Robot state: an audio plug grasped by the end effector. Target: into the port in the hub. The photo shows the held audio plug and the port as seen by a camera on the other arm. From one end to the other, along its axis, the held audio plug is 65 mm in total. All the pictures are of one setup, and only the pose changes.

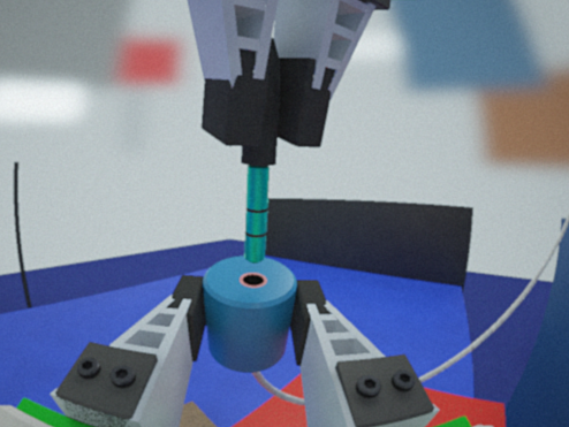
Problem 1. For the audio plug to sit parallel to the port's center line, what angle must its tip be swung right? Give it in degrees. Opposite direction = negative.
0.0

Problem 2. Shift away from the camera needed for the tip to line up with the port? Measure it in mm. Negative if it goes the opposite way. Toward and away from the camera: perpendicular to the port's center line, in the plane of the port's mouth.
-0.1

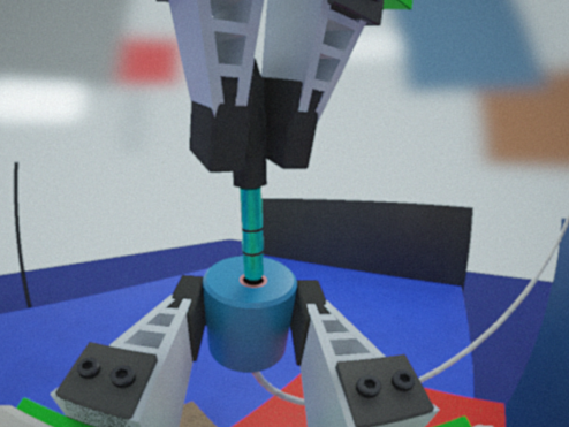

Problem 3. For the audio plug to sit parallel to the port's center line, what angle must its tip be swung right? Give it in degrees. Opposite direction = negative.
-4.3

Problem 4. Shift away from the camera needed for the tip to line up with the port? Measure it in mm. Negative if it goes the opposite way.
0.2

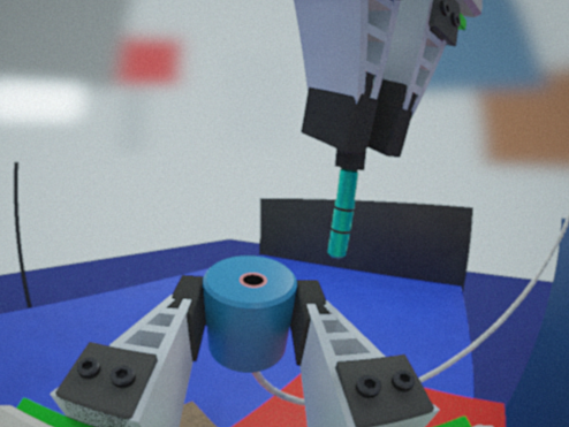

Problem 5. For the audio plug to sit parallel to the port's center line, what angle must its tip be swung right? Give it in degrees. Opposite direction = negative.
0.2

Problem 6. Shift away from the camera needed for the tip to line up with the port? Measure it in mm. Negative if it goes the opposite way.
-11.1

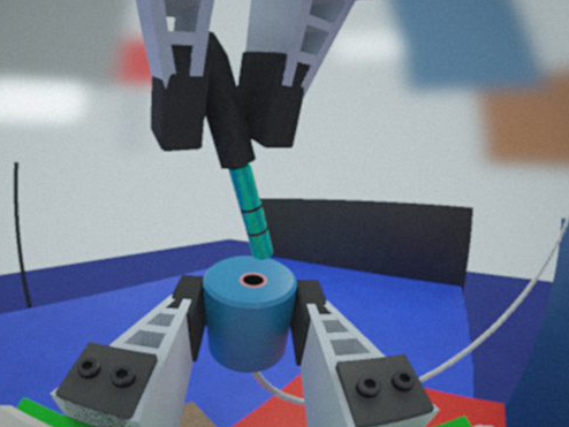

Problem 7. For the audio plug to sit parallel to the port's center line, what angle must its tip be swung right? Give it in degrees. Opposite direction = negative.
-15.6

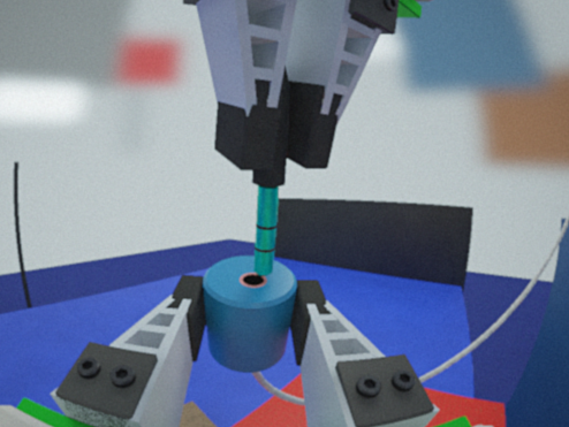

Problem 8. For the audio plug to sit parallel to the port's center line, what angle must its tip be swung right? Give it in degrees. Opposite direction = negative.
0.1

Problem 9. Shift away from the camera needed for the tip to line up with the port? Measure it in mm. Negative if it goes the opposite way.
-2.7

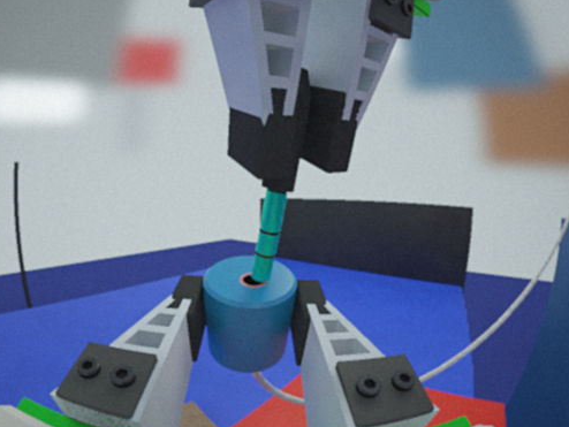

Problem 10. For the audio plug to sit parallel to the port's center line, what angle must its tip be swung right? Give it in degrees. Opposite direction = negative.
6.8

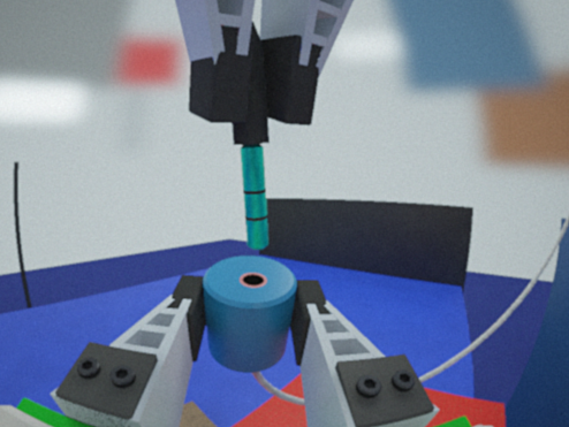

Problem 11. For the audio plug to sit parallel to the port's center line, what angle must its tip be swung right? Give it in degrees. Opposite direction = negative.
-5.7

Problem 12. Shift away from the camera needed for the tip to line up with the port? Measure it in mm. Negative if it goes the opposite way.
1.7

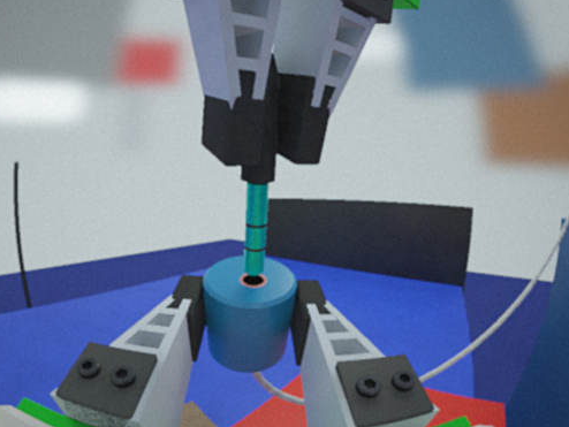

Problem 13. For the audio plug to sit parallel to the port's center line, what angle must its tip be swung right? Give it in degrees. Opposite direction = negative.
0.0

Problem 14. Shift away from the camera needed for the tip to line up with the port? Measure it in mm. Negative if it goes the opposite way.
0.0
